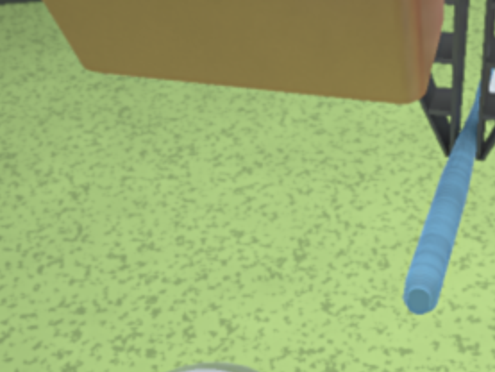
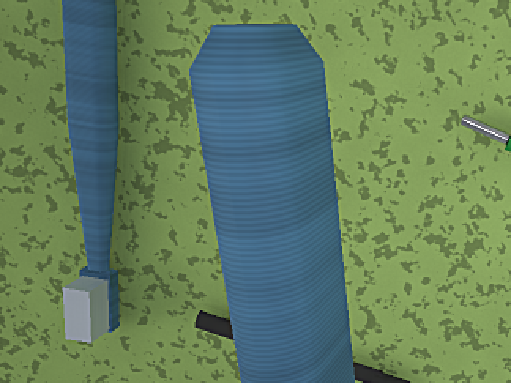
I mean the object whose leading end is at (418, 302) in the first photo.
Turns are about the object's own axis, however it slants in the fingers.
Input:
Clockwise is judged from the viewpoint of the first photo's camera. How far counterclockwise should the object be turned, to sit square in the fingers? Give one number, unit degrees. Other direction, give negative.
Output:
7
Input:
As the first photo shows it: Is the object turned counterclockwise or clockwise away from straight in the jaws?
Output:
clockwise
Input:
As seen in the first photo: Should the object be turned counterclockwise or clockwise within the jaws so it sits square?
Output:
counterclockwise
